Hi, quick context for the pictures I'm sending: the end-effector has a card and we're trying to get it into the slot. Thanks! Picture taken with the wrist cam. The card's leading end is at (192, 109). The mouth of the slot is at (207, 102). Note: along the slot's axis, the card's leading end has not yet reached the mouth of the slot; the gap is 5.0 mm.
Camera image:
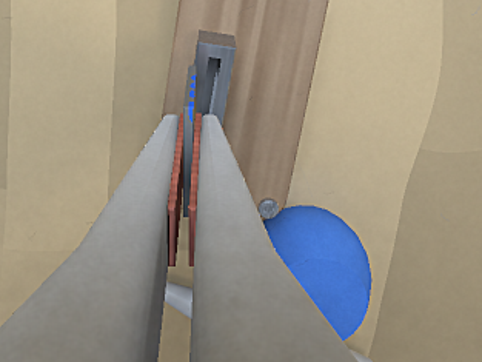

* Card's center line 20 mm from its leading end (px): (190, 140)
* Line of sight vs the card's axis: 20°
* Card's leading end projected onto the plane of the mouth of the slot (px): (193, 102)
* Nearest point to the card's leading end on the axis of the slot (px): (207, 109)
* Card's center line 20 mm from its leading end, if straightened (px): (189, 143)
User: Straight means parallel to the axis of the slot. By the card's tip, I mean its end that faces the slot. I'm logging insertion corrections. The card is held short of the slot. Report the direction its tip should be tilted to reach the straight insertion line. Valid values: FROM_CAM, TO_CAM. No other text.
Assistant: TO_CAM
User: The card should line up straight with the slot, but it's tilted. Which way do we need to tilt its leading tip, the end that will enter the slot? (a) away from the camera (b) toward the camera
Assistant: b
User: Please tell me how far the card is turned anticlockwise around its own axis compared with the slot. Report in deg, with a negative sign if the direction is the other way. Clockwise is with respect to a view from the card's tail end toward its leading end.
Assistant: 9
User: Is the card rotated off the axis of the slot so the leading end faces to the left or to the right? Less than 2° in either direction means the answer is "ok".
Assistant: ok
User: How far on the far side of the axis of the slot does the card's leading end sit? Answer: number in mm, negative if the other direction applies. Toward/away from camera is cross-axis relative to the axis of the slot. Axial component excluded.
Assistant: 0
